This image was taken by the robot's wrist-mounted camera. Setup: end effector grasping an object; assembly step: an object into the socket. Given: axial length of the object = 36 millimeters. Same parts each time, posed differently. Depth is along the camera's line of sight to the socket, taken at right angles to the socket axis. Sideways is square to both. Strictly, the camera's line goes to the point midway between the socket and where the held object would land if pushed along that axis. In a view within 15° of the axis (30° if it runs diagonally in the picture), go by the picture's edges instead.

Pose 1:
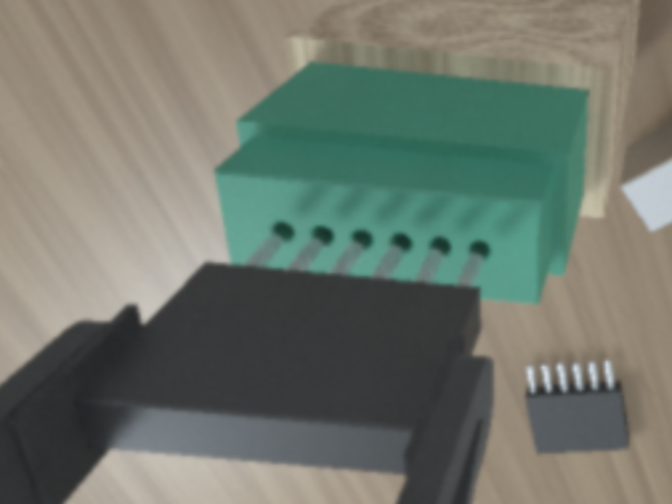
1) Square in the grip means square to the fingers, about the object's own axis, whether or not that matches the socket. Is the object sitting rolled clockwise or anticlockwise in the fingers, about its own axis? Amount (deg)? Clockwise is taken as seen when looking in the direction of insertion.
0.0 deg
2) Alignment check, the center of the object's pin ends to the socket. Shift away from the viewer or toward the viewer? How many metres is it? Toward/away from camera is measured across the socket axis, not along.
0.0000 m
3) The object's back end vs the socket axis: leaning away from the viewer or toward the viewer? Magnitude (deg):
0.0 deg
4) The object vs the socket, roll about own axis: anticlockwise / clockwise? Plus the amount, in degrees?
0.0 deg
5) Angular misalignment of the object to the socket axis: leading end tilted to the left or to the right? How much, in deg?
0.0 deg
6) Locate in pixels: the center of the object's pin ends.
(375, 250)
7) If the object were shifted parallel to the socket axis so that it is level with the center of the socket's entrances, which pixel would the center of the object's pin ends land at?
(381, 241)

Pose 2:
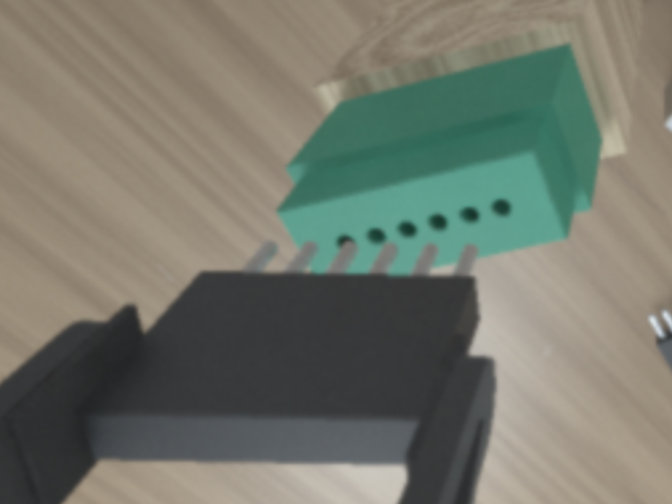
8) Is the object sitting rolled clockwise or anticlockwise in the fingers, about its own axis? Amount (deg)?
4.4 deg anticlockwise
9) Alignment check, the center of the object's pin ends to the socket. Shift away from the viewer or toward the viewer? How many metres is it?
0.0069 m away
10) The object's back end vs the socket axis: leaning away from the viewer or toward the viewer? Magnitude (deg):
2.4 deg toward
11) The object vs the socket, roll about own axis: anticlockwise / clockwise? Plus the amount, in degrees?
15.7 deg clockwise
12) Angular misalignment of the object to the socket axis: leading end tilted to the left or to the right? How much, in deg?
1.3 deg right
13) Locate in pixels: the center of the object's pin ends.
(371, 248)
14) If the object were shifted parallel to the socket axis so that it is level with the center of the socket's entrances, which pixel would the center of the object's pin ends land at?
(410, 176)

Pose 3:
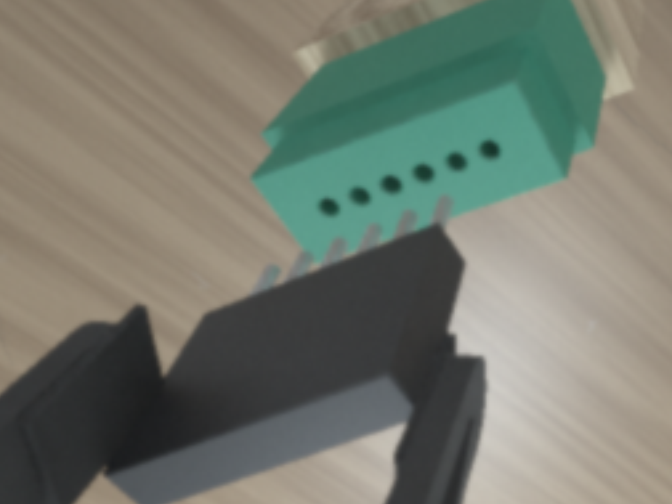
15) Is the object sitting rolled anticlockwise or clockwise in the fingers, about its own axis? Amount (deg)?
27.8 deg anticlockwise
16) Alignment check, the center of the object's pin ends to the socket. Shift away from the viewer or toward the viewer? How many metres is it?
0.0028 m toward
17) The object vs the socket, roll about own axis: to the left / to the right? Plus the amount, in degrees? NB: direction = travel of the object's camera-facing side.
1.3 deg left
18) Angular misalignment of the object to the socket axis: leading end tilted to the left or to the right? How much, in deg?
2.7 deg left
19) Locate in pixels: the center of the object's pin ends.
(357, 236)
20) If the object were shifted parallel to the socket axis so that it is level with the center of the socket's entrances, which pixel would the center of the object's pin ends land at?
(385, 187)

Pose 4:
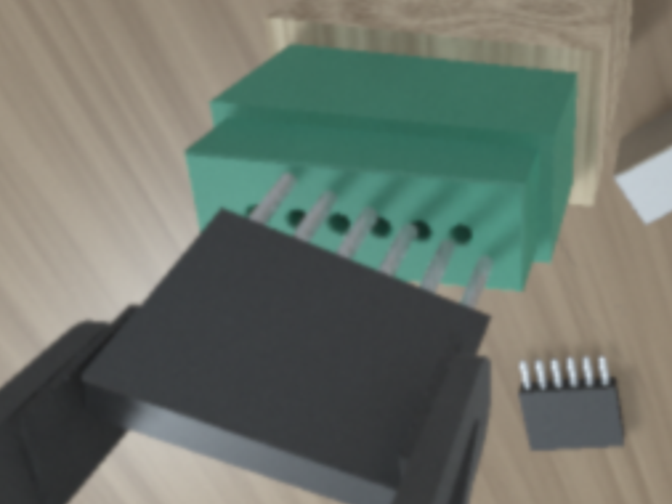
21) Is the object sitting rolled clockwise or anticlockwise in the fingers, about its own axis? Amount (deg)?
20.1 deg clockwise
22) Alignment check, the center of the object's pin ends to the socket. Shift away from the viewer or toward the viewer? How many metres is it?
0.0031 m away
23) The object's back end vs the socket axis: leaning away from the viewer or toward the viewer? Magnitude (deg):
12.1 deg away
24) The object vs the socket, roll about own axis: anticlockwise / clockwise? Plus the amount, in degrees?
20.6 deg clockwise
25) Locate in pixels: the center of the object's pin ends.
(389, 221)
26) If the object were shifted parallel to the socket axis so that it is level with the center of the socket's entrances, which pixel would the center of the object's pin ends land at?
(390, 220)

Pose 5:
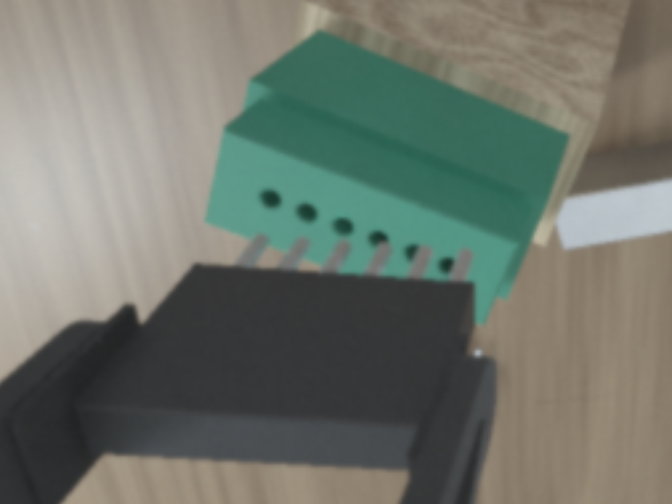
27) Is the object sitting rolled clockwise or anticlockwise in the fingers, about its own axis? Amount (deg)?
0.0 deg
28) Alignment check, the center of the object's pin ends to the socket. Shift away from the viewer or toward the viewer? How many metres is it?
0.0056 m away
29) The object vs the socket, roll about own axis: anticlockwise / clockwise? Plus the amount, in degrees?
18.7 deg anticlockwise
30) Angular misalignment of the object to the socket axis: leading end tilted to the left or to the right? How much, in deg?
2.6 deg left
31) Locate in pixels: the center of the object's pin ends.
(364, 247)
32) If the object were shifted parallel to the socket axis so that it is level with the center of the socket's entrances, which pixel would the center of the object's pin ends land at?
(389, 211)

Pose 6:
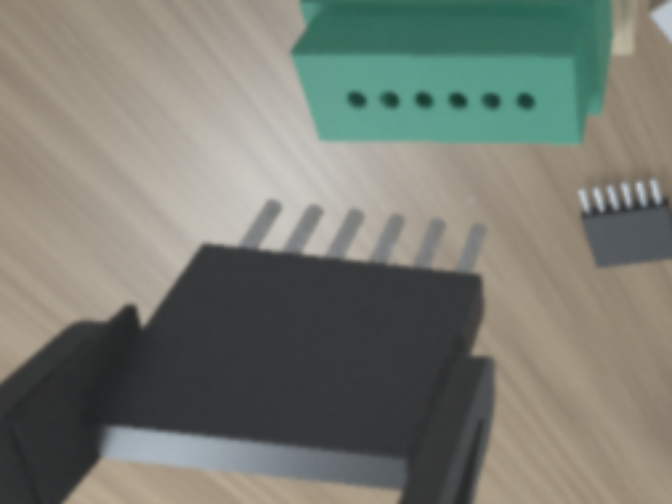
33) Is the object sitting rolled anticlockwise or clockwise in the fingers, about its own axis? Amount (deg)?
0.1 deg clockwise
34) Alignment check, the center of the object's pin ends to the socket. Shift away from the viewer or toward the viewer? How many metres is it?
0.0007 m away
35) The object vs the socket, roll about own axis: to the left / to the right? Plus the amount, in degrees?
5.3 deg right
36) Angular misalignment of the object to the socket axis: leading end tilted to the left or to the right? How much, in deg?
2.4 deg right
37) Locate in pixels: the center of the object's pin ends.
(377, 217)
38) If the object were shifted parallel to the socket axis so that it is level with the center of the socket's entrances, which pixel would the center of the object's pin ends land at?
(430, 91)

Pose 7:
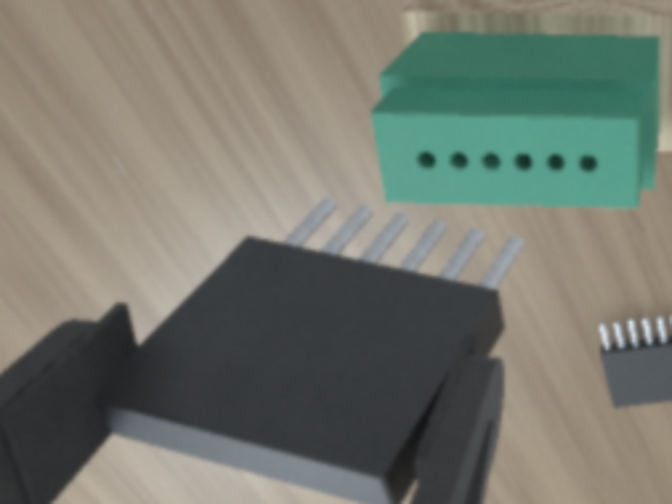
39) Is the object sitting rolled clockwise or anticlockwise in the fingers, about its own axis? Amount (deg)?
4.7 deg anticlockwise
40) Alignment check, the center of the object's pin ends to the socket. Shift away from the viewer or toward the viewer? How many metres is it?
0.0023 m away
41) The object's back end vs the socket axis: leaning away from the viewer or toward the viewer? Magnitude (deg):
18.4 deg away
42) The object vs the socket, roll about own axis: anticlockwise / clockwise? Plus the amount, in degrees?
1.8 deg clockwise
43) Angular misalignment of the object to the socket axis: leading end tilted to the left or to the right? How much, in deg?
6.4 deg right
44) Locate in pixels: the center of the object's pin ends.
(420, 222)
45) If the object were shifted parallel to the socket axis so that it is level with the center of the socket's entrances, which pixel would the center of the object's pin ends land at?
(475, 130)

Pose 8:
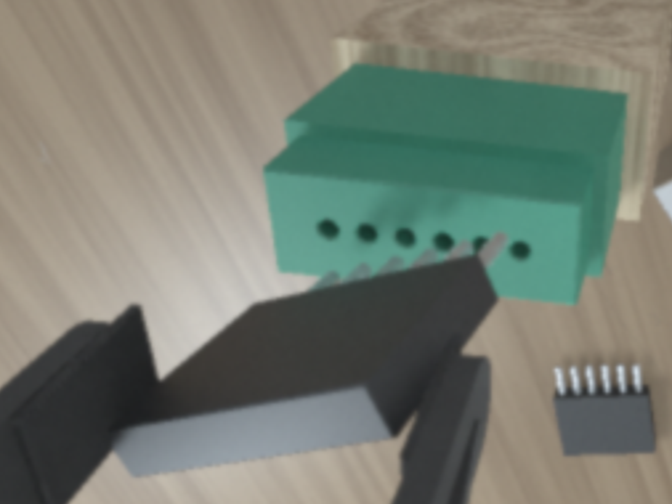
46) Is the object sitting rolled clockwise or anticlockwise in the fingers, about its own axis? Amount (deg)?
24.0 deg anticlockwise
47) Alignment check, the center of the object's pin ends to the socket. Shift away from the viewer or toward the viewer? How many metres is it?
0.0002 m toward
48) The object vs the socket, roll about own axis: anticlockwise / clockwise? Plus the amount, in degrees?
24.1 deg anticlockwise
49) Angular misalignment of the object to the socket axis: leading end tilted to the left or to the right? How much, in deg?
7.7 deg right
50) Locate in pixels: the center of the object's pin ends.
(414, 258)
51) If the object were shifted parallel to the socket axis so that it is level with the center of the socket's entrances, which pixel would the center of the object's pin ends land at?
(424, 241)
